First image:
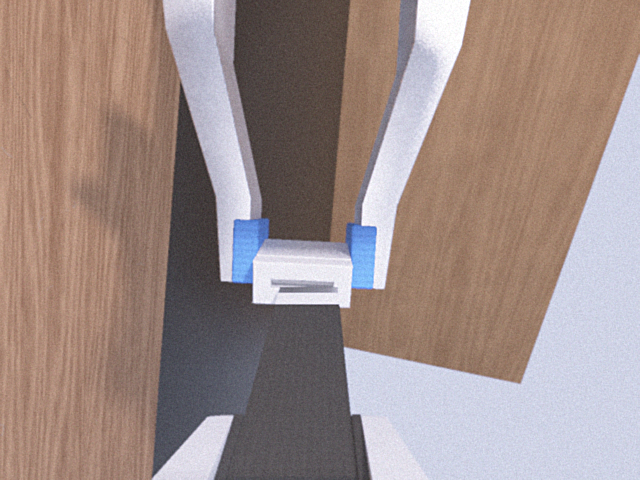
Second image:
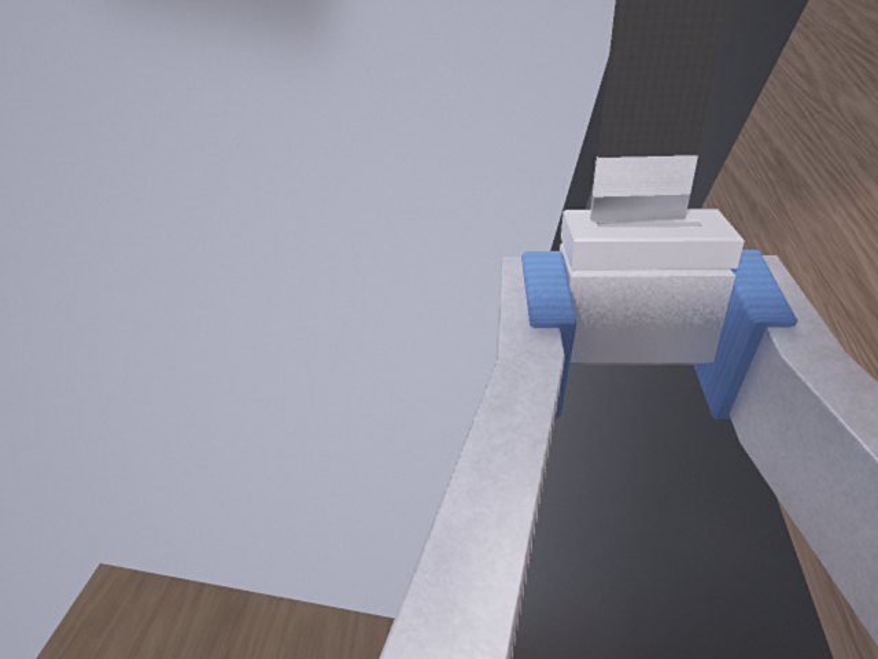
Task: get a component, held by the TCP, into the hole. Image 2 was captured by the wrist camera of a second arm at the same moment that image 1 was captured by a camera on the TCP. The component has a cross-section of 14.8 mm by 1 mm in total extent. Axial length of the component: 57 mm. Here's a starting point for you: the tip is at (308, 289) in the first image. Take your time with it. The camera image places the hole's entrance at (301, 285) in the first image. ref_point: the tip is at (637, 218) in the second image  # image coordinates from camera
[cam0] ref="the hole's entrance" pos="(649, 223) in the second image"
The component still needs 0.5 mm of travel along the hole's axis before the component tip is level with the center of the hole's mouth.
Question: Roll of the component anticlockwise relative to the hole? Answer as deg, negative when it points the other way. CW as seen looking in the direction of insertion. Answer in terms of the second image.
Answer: 3
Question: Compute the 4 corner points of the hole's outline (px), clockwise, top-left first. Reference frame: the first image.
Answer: (270, 279), (333, 282), (332, 291), (270, 288)
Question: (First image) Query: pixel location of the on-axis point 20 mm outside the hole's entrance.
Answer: (296, 321)
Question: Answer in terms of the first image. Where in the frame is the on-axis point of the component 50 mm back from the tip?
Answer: (296, 432)
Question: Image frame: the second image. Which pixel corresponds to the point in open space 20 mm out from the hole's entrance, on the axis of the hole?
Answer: (672, 91)
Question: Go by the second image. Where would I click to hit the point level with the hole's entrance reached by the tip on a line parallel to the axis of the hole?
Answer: (636, 221)
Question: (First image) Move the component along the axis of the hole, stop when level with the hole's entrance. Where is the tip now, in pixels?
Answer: (308, 288)
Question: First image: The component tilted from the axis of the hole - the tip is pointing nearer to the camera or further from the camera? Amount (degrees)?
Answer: 0°
